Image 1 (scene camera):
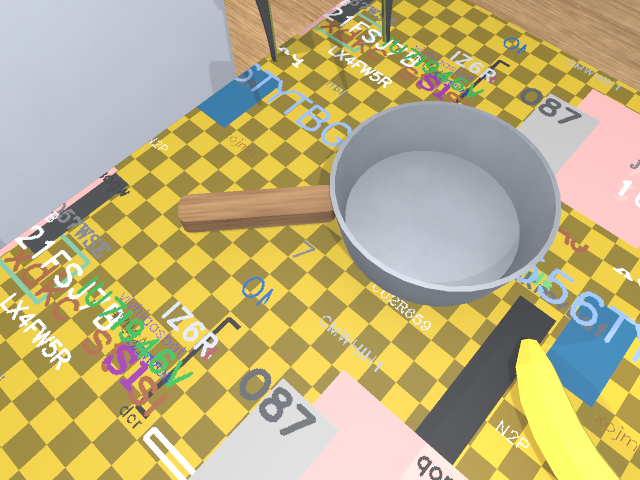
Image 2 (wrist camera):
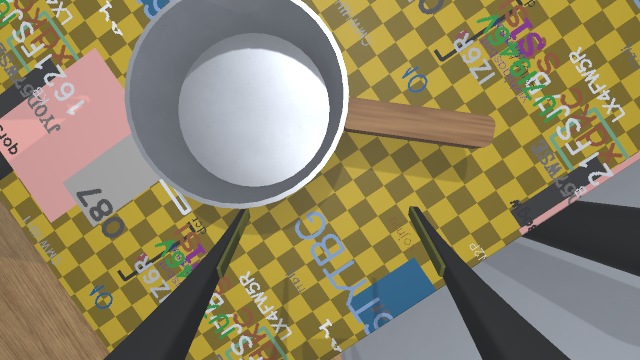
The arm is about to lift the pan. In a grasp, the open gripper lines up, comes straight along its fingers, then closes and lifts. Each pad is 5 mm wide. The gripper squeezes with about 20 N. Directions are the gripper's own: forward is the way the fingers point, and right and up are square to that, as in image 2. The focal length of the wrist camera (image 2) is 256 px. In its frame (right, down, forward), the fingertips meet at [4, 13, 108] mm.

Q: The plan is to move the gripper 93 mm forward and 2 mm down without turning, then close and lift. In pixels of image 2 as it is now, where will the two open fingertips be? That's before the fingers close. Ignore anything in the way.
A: [282, 144] and [371, 142]

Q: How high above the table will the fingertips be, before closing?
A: 30 mm

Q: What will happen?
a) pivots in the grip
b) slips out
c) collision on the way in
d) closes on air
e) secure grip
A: a

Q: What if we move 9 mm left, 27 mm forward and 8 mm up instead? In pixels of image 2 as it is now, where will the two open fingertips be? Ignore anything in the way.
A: [242, 169] and [375, 166]

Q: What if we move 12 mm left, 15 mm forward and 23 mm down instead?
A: [242, 232] and [371, 231]

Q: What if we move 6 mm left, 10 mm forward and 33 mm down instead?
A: [253, 255] and [383, 253]

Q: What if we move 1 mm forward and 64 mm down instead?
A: [268, 309] and [393, 309]

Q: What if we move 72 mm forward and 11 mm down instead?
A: [279, 166] and [376, 164]

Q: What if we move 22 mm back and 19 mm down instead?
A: [242, 287] and [418, 286]

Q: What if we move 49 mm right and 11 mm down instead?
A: [363, 232] and [518, 230]

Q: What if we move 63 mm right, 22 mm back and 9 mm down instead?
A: [412, 267] and [606, 265]
